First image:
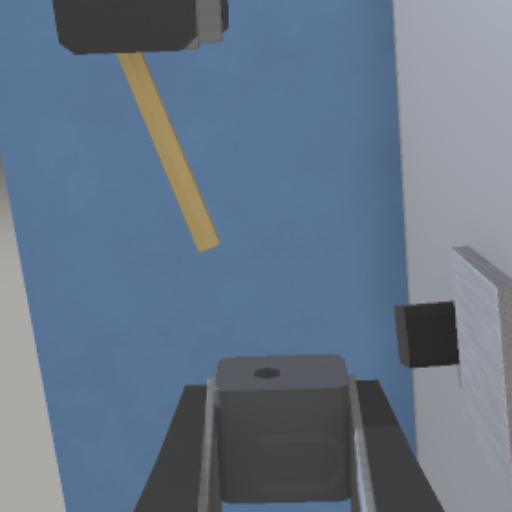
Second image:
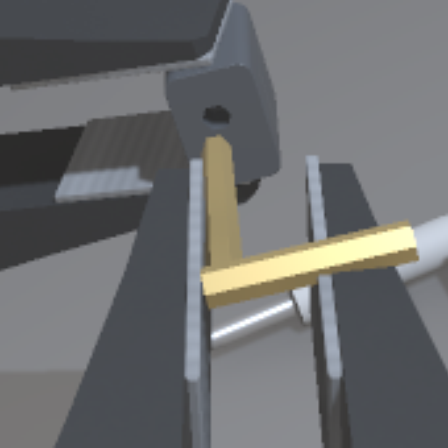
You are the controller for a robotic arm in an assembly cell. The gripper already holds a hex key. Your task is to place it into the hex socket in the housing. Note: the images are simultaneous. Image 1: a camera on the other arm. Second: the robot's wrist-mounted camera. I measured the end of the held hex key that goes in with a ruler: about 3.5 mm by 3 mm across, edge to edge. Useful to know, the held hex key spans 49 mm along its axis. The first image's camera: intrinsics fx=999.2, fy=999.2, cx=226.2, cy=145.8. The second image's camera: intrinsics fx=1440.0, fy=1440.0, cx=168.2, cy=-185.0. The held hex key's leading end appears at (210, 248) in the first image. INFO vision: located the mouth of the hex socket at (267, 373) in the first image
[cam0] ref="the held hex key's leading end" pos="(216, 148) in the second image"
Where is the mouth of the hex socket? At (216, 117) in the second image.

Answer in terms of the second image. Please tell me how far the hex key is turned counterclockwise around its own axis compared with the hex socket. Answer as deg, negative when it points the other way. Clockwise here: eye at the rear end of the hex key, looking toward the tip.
-3
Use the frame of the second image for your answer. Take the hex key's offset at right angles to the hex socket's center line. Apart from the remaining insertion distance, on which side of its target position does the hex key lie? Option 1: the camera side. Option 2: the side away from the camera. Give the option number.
1
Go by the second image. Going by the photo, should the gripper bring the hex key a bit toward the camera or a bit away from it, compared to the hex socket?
A bit away from the camera, 7.2 mm.
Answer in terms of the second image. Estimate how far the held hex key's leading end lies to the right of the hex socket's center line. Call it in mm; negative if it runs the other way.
-0.1
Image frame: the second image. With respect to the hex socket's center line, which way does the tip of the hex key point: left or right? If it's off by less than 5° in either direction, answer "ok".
ok
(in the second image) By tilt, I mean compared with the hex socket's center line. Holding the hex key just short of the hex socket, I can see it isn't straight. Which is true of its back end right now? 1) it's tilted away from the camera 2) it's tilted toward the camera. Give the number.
2
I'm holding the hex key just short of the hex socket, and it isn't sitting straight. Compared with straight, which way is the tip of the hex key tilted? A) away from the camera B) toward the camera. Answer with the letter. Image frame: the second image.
A
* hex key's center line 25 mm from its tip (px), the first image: (139, 76)
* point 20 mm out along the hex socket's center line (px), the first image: (261, 230)
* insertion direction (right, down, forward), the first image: [0.05, 0.98, 0.17]
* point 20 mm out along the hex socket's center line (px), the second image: (217, 214)
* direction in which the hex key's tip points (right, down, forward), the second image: [0.02, -0.01, 1.00]
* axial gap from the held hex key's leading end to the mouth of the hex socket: 17.3 mm
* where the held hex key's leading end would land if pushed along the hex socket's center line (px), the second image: (215, 69)
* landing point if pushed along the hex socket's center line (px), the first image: (216, 369)
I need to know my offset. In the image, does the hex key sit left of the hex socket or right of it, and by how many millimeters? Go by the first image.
Left of it, 6.9 mm
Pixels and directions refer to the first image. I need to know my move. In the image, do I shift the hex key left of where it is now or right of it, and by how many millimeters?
Right of it, 6.9 mm
